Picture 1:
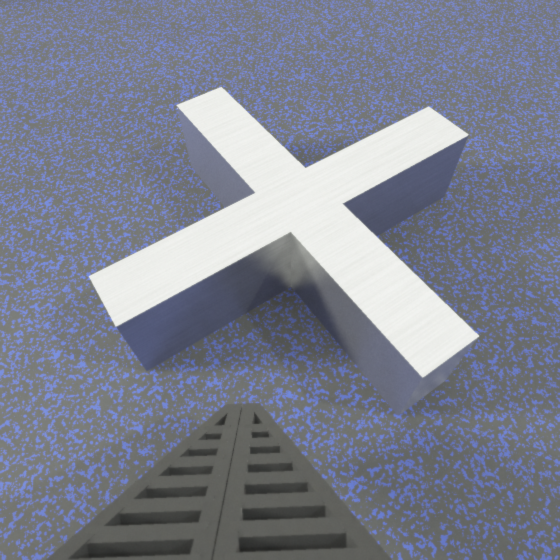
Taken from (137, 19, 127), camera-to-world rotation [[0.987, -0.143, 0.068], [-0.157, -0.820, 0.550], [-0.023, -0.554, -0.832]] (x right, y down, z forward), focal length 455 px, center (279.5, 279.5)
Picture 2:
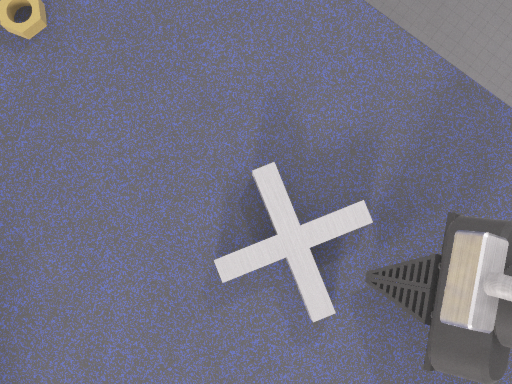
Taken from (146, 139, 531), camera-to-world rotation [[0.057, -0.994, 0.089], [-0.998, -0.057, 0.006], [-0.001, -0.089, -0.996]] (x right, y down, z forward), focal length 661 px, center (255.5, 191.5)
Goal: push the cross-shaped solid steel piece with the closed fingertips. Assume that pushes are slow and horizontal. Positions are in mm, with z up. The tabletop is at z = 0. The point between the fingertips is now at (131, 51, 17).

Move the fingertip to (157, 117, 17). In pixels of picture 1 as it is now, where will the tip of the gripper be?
(302, 210)

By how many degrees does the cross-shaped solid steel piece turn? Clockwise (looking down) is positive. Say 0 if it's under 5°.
0

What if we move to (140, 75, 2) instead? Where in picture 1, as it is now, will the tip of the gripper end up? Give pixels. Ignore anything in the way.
(269, 358)

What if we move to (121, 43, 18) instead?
(205, 468)

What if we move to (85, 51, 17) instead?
(47, 463)
